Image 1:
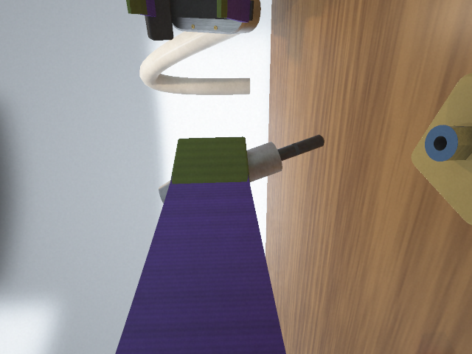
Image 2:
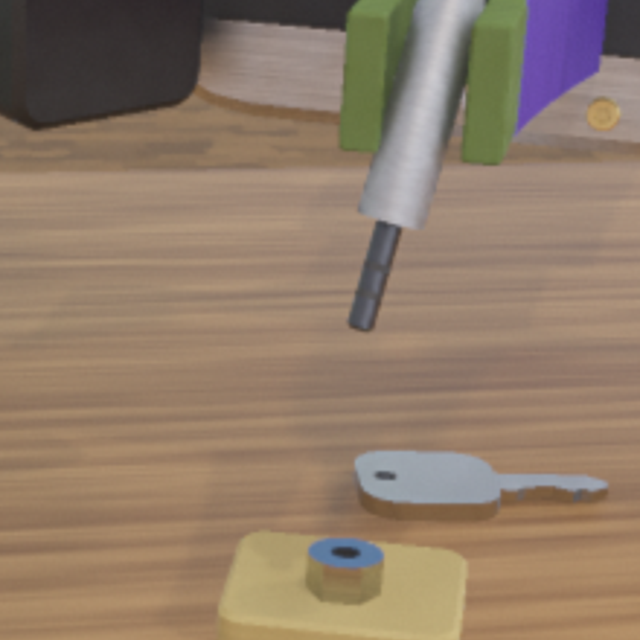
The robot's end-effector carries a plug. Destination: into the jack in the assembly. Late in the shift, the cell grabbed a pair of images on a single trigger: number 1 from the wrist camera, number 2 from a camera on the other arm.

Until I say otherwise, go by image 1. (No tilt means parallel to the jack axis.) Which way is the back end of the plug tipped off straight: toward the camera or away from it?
The back end is tipped toward the camera.

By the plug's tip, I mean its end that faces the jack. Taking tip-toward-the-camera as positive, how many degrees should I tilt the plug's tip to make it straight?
4 degrees

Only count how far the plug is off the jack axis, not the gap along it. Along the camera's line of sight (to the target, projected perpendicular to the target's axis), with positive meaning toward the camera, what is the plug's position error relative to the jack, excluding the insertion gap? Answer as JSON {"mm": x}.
{"mm": -2.3}

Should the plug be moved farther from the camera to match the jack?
No

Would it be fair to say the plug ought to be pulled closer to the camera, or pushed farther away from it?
pulled

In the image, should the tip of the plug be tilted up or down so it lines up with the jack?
down

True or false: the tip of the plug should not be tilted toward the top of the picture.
True

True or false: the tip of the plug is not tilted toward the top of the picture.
False

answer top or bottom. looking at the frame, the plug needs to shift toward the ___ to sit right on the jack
bottom

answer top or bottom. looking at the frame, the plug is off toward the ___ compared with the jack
top
